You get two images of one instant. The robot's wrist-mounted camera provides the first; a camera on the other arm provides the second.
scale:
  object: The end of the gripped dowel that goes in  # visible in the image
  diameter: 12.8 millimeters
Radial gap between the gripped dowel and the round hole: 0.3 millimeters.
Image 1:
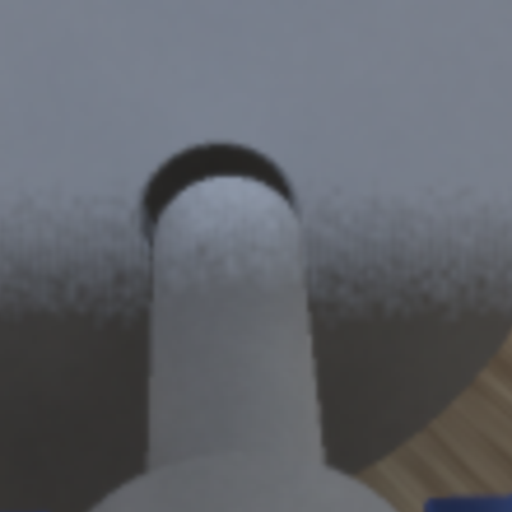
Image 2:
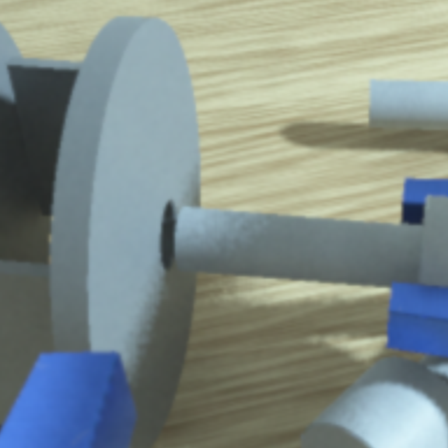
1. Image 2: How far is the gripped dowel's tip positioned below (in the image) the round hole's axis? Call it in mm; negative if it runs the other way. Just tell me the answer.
0.5
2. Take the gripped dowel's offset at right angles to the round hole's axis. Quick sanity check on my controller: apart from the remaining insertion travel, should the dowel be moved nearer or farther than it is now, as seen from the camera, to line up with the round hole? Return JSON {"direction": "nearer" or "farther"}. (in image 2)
{"direction": "nearer"}
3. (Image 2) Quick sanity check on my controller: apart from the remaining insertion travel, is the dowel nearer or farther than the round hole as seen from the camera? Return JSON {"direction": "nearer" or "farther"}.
{"direction": "farther"}
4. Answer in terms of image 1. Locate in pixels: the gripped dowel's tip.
(227, 244)
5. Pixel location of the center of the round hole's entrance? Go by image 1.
(217, 218)
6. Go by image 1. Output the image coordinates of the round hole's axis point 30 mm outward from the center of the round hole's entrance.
(222, 413)
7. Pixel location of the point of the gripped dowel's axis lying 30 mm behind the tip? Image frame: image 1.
(234, 445)
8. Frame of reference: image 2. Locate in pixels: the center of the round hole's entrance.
(169, 235)
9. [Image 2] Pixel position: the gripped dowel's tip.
(182, 239)
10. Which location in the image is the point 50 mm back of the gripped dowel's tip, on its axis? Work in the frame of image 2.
(433, 259)
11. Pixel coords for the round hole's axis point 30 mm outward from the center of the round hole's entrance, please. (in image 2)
(319, 247)
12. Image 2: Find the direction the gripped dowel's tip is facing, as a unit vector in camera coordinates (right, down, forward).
[-0.99, -0.09, 0.05]
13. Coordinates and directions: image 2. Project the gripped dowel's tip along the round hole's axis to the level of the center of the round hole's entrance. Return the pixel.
(170, 238)
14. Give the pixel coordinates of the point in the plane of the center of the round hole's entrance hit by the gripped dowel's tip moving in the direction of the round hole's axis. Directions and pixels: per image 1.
(226, 231)
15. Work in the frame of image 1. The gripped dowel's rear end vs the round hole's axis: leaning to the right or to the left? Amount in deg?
0°
